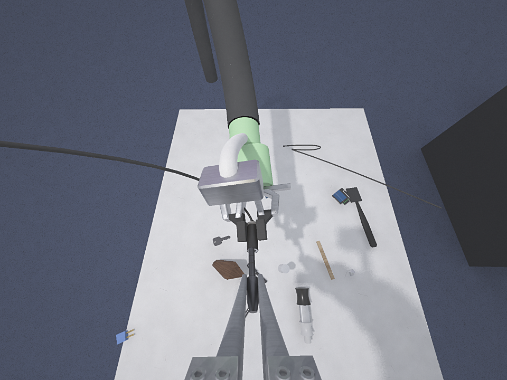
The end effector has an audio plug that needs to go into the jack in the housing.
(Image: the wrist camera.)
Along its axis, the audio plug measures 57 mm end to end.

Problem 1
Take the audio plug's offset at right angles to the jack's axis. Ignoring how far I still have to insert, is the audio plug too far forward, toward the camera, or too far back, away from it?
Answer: It's too far forward.
